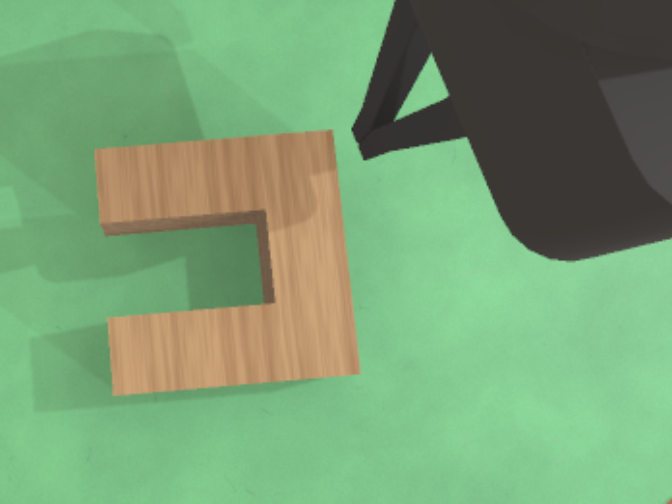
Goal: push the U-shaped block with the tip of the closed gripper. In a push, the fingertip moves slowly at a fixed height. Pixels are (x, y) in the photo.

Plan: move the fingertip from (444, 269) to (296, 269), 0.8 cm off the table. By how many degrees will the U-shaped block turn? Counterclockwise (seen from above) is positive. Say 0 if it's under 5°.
0
